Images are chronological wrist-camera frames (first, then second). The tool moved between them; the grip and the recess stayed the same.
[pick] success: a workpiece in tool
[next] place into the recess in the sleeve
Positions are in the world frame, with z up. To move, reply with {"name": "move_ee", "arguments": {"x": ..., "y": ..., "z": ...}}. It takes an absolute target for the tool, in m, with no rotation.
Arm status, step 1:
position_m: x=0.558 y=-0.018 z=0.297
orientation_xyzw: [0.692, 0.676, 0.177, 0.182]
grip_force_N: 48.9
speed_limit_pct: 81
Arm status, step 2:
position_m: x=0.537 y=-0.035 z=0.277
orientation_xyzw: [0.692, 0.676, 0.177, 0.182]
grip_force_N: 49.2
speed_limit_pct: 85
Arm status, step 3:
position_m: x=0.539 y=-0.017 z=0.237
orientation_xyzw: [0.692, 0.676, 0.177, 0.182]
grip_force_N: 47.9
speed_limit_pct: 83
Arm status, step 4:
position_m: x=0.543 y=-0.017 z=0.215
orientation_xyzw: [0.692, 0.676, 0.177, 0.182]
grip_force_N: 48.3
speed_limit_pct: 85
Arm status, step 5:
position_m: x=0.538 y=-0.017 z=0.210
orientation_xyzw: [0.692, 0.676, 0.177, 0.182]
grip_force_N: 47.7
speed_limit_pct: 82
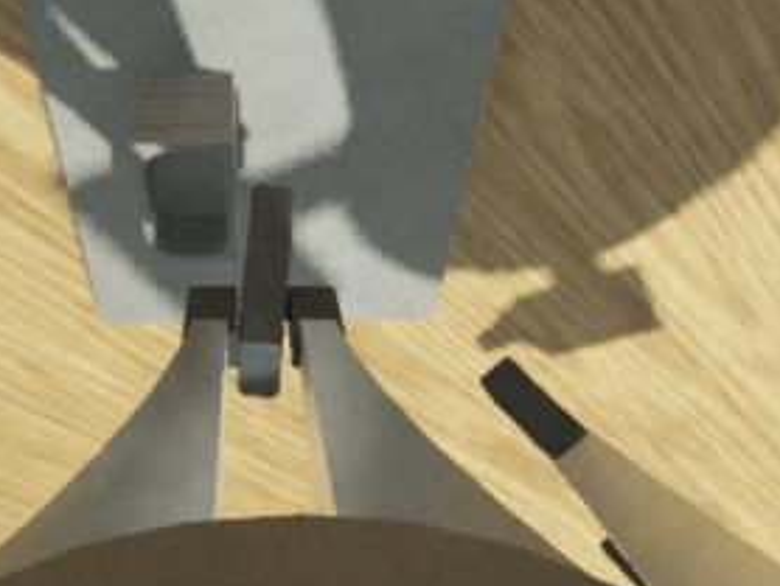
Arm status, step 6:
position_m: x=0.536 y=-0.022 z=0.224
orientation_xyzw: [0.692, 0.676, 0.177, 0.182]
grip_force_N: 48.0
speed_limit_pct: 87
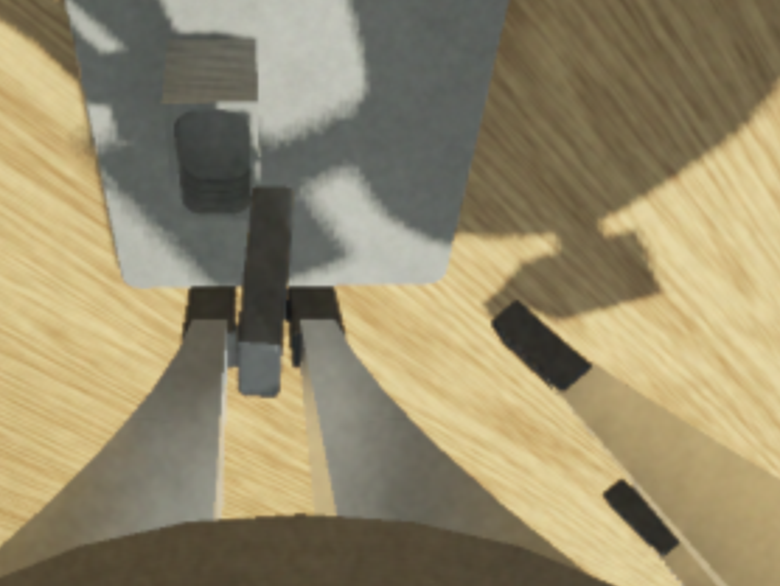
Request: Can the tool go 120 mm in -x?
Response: {"name": "move_ee", "arguments": {"x": 0.416, "y": -0.022, "z": 0.224}}
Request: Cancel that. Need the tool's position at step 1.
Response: x=0.558 y=-0.018 z=0.297
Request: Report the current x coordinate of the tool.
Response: 0.536 m
